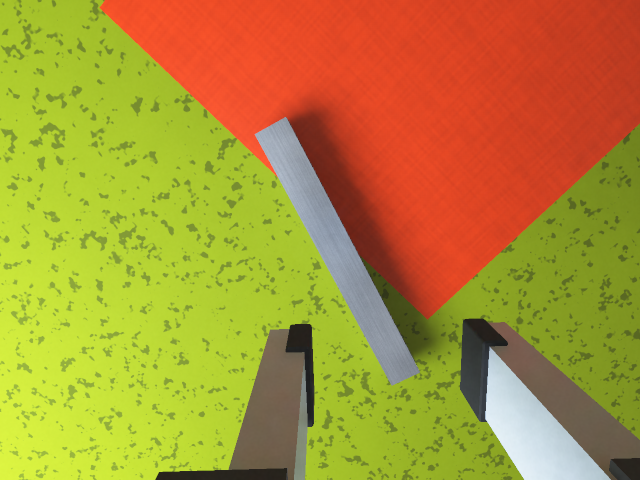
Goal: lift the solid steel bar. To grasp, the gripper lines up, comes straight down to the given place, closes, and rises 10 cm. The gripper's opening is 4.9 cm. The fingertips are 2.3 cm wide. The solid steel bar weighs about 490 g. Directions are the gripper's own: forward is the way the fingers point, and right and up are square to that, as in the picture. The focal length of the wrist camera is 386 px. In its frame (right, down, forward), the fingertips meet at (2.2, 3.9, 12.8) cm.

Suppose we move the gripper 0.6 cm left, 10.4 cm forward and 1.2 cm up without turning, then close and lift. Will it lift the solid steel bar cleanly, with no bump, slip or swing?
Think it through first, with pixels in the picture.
Open fingertips: (305, 252) and (388, 250)
Their height above the table: 1.2 cm
Way in: clear.
The fingers overlap it by 0.8 cm from their tips.
Width at the pads: 3.1 cm
Once gripped, the pads press on it head-on.
Weight: about 490 g
Center of mass: (341, 256), 0.4 cm horizontally from the middle of where it's gripped
The pads can hold that.
Answer: Yes.
